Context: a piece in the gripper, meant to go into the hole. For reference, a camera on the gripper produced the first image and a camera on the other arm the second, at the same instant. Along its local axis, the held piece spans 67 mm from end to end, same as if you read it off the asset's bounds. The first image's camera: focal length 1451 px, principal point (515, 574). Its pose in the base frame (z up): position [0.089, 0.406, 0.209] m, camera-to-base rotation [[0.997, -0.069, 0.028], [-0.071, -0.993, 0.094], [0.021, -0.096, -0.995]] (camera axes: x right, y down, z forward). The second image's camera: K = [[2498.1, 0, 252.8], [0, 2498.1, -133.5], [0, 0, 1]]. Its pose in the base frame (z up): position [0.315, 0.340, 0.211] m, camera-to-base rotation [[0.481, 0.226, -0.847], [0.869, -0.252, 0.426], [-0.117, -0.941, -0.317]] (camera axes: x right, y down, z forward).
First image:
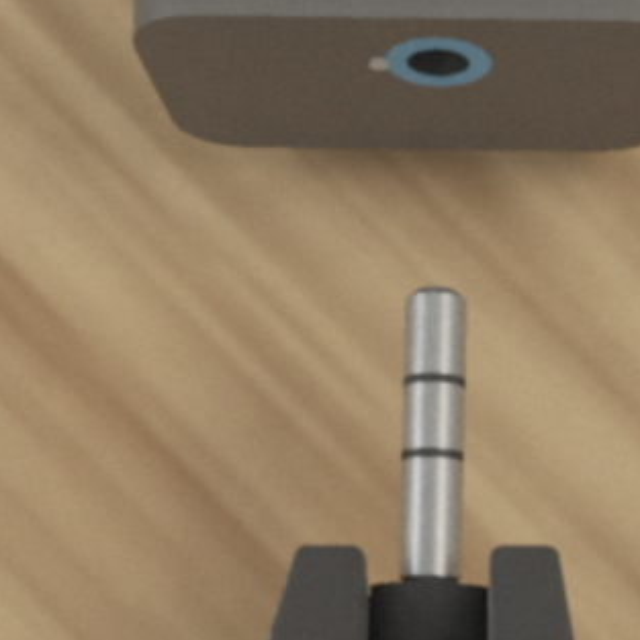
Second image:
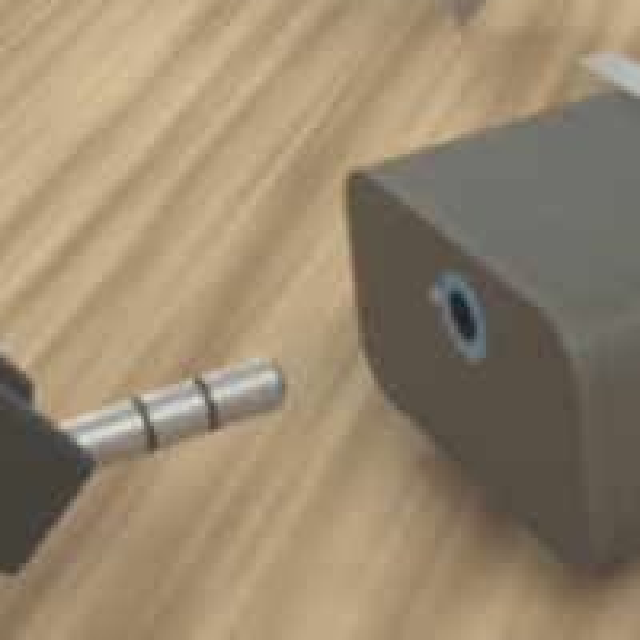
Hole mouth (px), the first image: (438, 62)
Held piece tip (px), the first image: (436, 292)
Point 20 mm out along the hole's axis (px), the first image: (436, 251)
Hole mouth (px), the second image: (462, 316)
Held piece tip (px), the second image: (278, 379)
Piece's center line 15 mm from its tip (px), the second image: (157, 420)
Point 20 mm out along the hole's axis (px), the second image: (311, 368)
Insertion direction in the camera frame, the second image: [0.90, -0.23, 0.36]
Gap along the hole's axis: 24.3 mm
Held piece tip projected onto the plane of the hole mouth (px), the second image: (462, 316)
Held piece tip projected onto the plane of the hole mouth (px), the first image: (438, 62)
